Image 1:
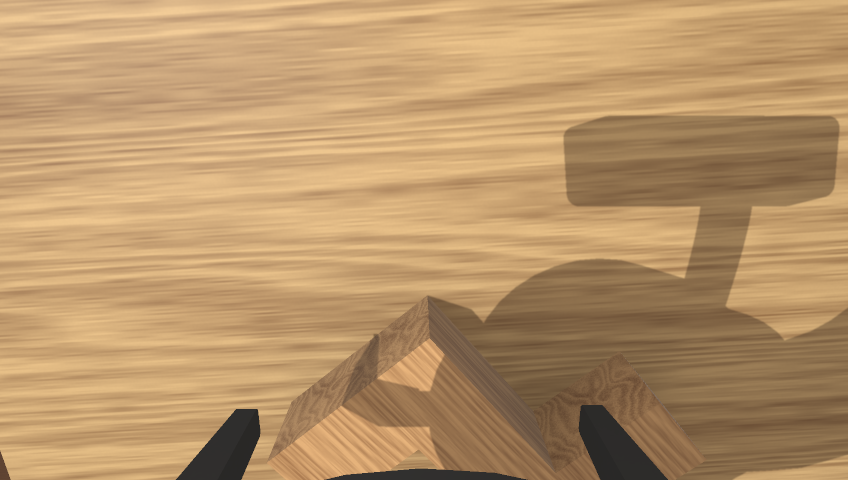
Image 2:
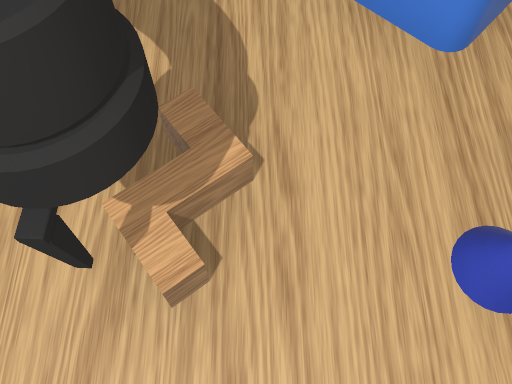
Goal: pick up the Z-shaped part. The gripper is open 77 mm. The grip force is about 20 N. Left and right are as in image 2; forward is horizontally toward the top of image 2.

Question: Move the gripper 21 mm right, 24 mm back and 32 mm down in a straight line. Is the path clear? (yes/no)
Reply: no
